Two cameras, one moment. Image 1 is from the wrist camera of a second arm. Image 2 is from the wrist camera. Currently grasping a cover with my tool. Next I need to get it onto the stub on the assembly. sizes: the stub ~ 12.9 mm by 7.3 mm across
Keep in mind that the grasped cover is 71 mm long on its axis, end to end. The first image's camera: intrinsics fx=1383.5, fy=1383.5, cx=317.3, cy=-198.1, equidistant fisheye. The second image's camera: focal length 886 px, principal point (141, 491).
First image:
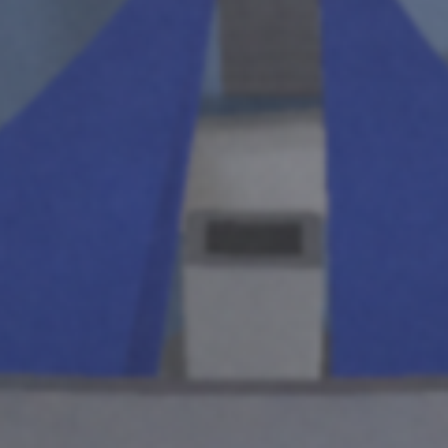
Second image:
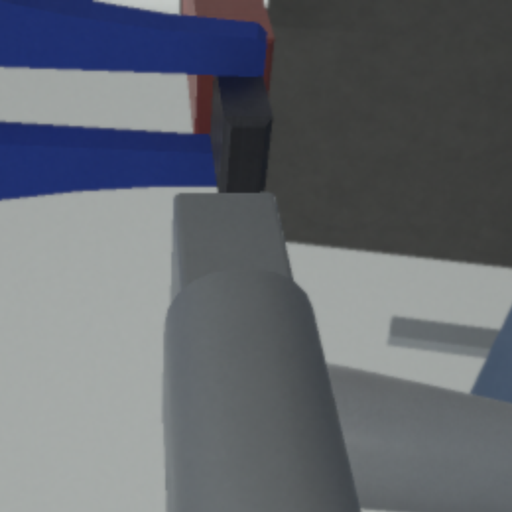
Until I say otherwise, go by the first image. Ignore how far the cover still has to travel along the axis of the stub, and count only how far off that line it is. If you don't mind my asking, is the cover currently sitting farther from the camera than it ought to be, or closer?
closer
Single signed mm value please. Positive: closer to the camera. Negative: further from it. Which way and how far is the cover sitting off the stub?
5.0
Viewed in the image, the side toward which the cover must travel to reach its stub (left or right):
Right
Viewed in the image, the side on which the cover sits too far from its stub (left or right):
Left
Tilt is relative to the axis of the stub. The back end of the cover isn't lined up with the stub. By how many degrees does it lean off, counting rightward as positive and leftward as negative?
-2°
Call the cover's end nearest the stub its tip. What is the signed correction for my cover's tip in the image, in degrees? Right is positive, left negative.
-2°
